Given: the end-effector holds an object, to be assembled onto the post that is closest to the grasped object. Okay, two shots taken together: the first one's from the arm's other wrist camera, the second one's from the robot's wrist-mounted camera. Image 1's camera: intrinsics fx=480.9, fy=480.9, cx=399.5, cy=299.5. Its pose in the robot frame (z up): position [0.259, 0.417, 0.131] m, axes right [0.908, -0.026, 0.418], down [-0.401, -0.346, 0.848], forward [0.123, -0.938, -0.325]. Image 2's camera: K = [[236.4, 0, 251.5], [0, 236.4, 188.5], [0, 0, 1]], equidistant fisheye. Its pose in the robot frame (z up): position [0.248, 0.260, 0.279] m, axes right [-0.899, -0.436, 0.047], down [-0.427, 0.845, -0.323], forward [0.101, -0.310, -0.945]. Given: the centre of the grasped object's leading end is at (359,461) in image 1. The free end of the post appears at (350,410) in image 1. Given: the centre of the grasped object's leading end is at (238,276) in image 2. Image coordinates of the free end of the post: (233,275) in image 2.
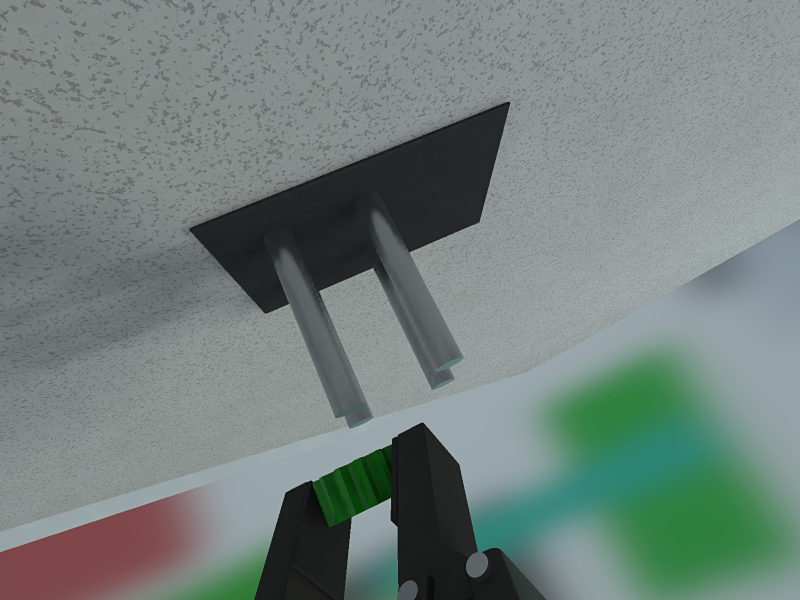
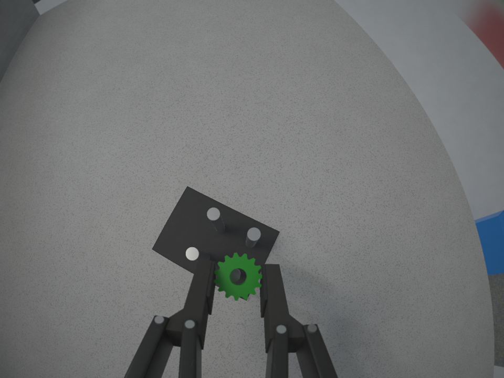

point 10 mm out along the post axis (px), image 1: (363,441)
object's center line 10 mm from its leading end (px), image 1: (373,494)
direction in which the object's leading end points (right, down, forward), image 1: [-0.41, -0.85, 0.32]
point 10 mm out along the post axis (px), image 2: (233,275)
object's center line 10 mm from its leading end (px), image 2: (238,276)
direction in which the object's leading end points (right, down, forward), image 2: [-0.06, 0.32, 0.94]
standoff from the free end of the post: 15 mm
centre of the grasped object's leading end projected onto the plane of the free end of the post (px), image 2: (238,275)
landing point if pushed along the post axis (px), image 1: (341,415)
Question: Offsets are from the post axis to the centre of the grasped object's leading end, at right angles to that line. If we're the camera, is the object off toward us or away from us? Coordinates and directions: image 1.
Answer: away from us
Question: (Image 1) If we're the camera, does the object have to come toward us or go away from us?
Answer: toward us
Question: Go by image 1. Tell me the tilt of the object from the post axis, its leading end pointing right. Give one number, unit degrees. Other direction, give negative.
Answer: 0
